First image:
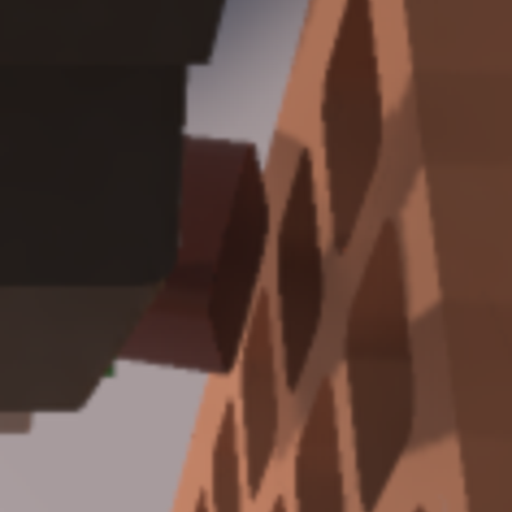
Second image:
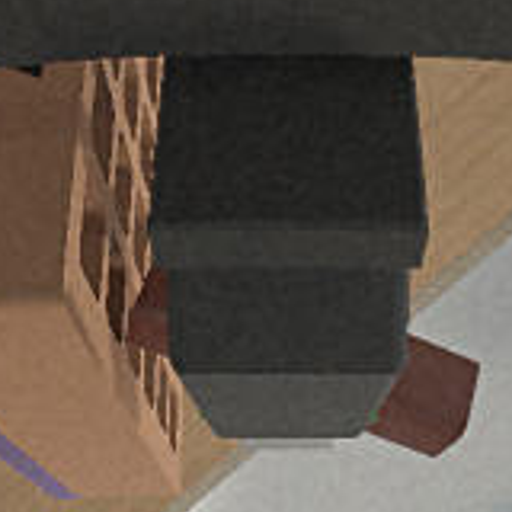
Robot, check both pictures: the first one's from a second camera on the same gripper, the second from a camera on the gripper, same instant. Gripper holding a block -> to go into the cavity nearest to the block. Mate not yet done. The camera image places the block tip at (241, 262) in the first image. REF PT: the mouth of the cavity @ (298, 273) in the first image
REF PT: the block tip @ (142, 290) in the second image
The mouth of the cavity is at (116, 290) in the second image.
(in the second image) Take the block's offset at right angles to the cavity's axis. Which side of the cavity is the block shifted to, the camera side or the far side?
The camera side, 1.0 mm.
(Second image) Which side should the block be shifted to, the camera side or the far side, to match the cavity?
The far side, 1.0 mm.
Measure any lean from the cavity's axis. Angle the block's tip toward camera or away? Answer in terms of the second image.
away
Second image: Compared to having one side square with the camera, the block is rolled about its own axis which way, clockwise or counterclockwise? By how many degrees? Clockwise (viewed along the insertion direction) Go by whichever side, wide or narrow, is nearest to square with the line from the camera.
Clockwise, 28 degrees
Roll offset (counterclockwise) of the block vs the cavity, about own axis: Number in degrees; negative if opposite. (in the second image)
-7
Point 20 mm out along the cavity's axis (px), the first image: (84, 273)
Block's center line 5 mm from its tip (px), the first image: (189, 255)
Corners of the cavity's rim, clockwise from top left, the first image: (308, 129), (325, 306), (288, 409), (274, 243)
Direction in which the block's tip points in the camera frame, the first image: [0.93, 0.18, -0.33]
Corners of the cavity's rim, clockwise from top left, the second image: (111, 226), (126, 266), (122, 350), (105, 317)
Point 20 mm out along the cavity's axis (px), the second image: (218, 288)
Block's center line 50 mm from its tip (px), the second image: (378, 380)
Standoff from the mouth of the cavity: 5.4 mm
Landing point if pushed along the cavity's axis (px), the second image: (115, 291)
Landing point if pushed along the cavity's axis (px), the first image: (299, 262)
